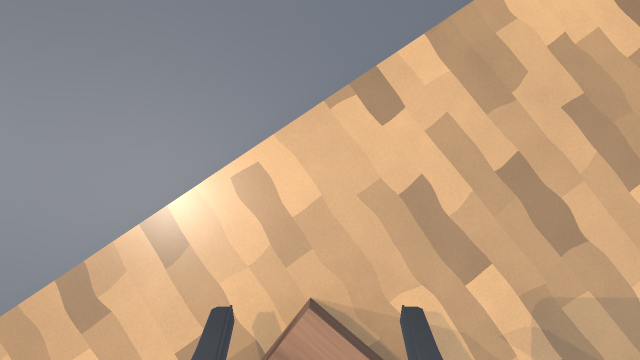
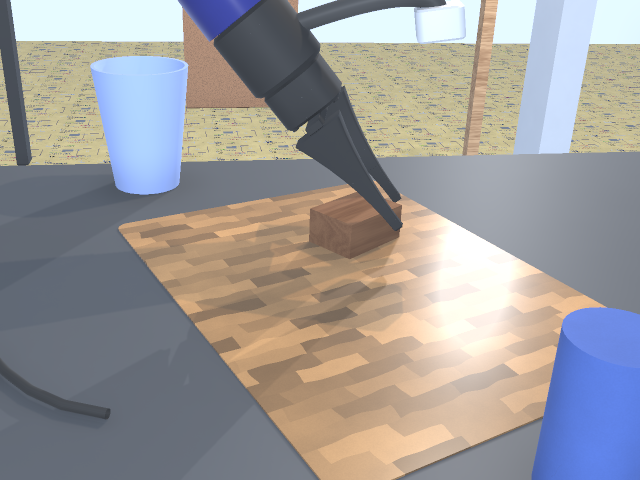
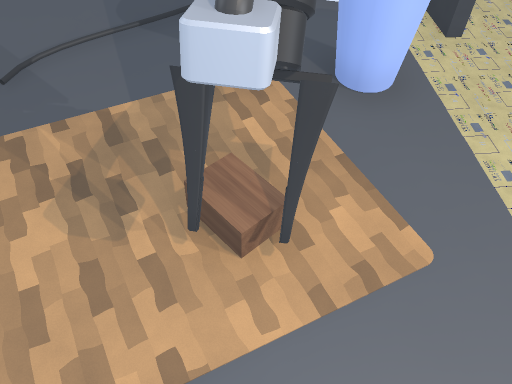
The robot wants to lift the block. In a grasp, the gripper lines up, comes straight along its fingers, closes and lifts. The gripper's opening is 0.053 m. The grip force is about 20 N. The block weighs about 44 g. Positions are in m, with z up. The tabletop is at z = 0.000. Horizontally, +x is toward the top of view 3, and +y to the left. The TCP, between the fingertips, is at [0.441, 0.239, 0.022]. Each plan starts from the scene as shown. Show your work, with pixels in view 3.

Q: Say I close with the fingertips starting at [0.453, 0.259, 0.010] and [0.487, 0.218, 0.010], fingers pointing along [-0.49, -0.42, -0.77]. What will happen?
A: Open fingertips: [209, 231] and [268, 195]
Their height above the table: 0.010 m
Way in: clear.
The fingers overlap it by 0.027 m from their tips.
Width at the pads: 0.043 m
Once gripped, the pads press on it head-on.
Weight: about 44 g
Center of mass: [236, 203]
The pads can hold that.
Answer: It's held firmly, and lifts cleanly.

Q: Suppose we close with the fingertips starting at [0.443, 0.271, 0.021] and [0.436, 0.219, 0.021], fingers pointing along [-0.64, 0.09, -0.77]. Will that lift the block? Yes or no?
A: Open fingertips: [188, 233] and [269, 243]
Their height above the table: 0.021 m
Way in: clear.
The fingers overlap it by 0.013 m from their tips.
They meet a corner or a slope.
That's too steep for friction to hold.
Answer: No

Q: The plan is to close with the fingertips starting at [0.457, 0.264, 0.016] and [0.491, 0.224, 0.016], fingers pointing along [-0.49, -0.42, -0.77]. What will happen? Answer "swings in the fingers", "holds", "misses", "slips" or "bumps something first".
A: Open fingertips: [201, 220] and [261, 184]
Their height above the table: 0.016 m
Way in: clear.
The fingers overlap it by 0.019 m from their tips.
Width at the pads: 0.043 m
Once gripped, the pads press on it head-on.
Weight: about 44 g
Center of mass: [236, 203]
The pads can hold that.
Answer: holds
